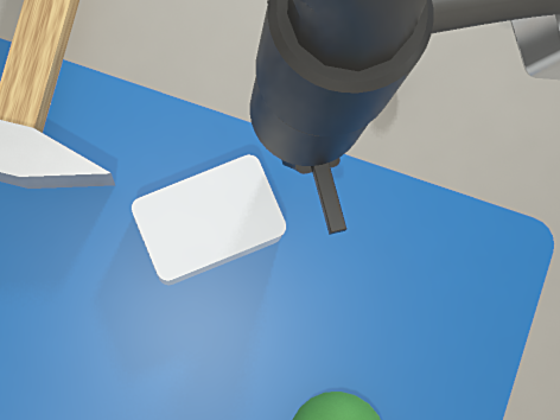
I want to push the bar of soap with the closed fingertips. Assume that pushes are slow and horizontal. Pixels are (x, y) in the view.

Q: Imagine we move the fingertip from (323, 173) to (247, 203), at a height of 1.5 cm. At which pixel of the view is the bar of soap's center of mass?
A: (208, 221)

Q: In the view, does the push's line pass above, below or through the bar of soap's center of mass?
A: Through it

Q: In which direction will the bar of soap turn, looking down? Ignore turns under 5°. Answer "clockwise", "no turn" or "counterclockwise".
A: no turn
